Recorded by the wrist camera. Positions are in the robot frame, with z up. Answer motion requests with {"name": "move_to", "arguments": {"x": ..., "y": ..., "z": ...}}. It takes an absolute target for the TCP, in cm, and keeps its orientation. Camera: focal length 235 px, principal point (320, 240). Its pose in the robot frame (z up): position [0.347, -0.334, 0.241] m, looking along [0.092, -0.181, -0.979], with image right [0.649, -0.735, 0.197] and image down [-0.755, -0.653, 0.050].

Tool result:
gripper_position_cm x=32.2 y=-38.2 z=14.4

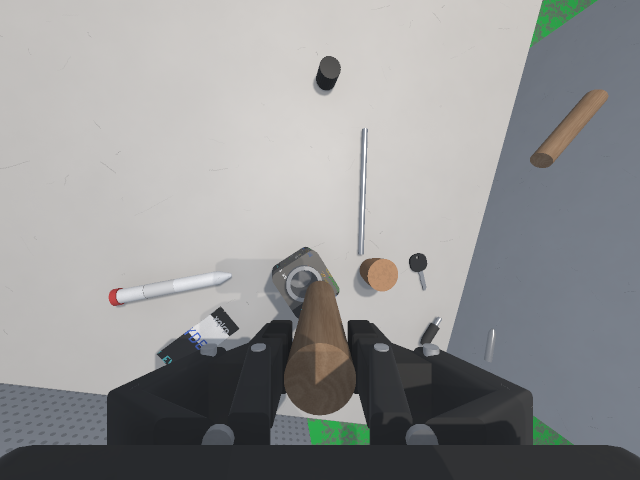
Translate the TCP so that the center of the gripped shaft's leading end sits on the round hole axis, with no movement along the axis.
{"name": "move_to", "arguments": {"x": 32.0, "y": -36.9, "z": 14.4}}
